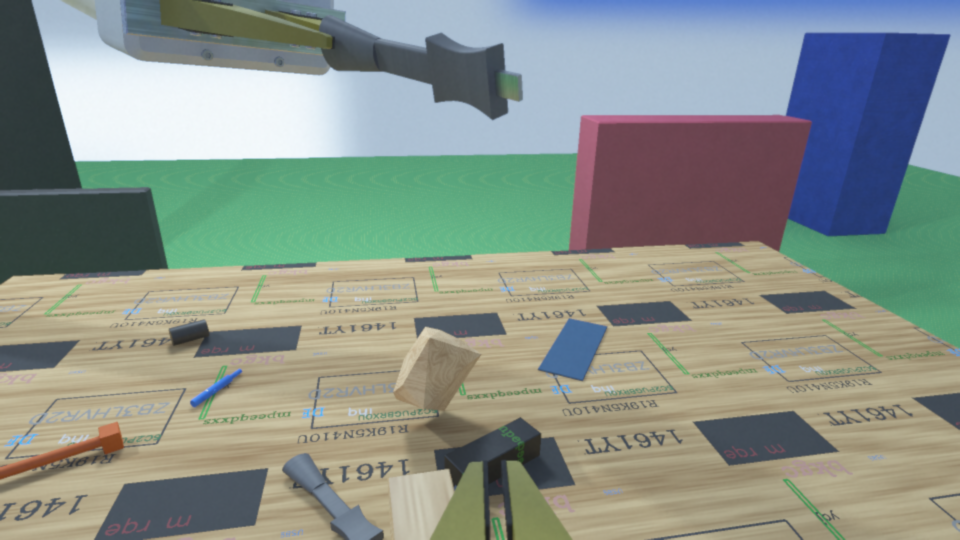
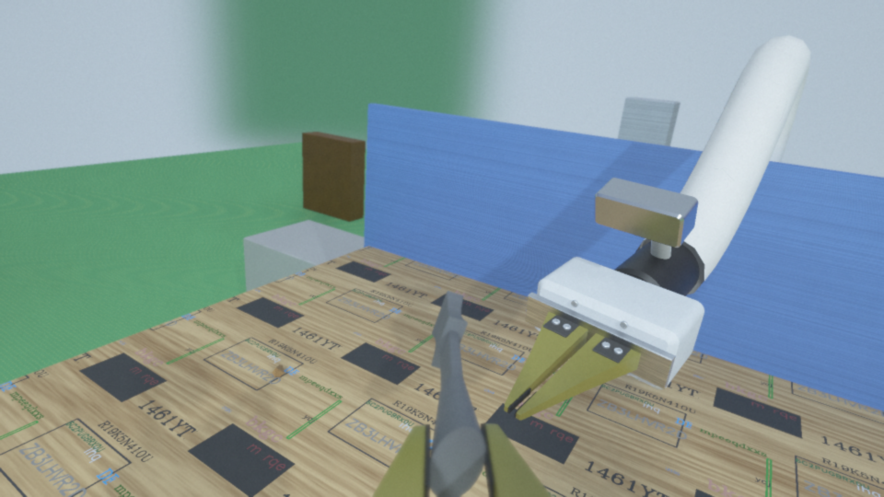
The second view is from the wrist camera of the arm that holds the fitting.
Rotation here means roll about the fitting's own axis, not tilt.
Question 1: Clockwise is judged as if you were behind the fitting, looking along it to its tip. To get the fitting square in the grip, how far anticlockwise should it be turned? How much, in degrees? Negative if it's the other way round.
+20
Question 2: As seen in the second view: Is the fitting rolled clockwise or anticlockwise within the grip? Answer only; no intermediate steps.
Clockwise
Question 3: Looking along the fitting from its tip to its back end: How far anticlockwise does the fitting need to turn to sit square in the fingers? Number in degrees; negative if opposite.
-20
